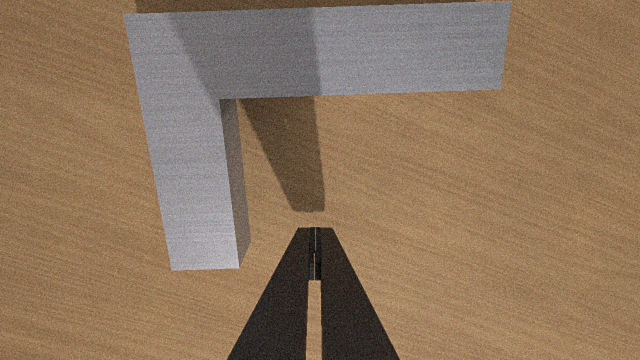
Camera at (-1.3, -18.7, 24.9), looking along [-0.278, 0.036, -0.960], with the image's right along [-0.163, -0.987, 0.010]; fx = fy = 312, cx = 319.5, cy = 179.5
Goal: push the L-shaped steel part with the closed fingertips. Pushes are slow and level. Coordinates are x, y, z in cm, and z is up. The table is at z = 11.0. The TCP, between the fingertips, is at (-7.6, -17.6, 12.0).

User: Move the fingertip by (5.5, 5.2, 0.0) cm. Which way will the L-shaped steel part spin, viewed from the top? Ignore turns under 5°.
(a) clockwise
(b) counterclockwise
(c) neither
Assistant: a
